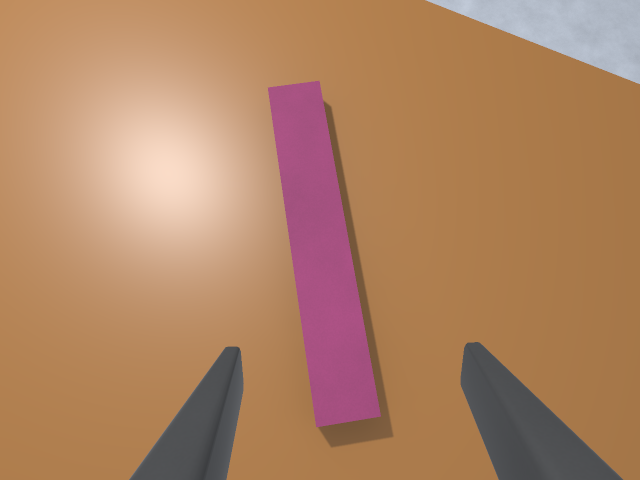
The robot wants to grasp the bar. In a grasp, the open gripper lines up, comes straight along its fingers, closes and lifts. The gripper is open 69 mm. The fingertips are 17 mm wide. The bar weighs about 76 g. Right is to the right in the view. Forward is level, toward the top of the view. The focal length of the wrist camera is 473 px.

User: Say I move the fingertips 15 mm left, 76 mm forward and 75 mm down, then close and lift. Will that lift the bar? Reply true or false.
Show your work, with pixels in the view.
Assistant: Open fingertips: (242, 221) and (376, 219)
Their height above the table: 15 mm
Way in: clear.
The fingers overlap it by 8 mm from their tips.
Width at the pads: 31 mm
Once gripped, the pads press on it about 10° from head-on.
Weight: about 76 g
Center of mass: (318, 238)
The pads can hold that.
Answer: true

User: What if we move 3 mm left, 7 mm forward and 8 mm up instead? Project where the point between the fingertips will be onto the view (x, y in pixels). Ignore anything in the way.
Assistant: (343, 340)

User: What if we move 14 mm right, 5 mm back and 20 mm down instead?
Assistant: (387, 384)

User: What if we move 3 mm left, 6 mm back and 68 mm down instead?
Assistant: (335, 387)

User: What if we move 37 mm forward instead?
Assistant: (350, 253)

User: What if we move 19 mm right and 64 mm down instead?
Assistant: (386, 373)

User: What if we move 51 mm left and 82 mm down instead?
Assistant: (235, 374)

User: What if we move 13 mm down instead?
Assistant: (349, 367)

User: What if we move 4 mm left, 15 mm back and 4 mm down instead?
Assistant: (340, 417)
